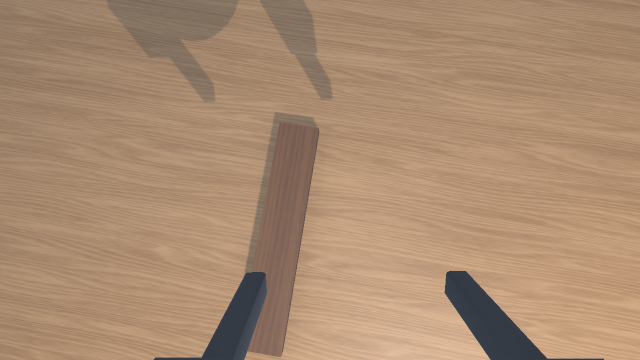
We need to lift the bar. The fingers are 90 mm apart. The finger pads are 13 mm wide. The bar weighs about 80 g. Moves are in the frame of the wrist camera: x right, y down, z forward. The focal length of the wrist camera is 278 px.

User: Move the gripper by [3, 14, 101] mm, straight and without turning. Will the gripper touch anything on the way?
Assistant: No
